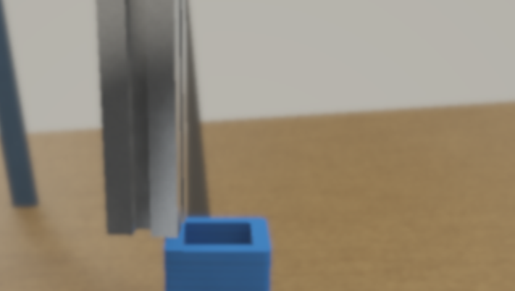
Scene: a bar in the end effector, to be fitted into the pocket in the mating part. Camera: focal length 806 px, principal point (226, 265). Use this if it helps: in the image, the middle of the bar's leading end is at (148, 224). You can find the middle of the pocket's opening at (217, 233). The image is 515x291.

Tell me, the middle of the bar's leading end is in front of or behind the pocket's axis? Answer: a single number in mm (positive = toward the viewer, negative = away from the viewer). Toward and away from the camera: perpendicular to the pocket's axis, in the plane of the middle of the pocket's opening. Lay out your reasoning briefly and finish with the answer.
Leading end at (148, 224), pocket at (217, 233)
Gap along the axis ≈ 2.9 mm
Pushed straight in, it lands at (149, 243)
Its miss has a component of 9.9 px toward the viewer
Scale that way ≈ 2.26 px/mm
Offset = 9.9 / 2.26 = 4.4 mm
Answer: 4.4

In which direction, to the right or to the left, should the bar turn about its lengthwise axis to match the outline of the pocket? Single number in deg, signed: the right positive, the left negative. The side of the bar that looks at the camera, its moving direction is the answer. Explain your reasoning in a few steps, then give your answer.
Across its leading end, its midline runs from (114, 223) to (182, 226)
Matched to the pocket, that would run from (113, 224) to (183, 224)
So it's rolled about 6° to the left
Answer: 6

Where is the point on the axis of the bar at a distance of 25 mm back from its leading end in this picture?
(143, 46)

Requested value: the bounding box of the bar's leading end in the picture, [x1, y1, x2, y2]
[106, 212, 187, 237]

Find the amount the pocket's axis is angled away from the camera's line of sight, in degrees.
71°

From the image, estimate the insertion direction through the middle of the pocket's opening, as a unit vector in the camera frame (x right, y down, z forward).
[-0.01, 0.93, 0.37]
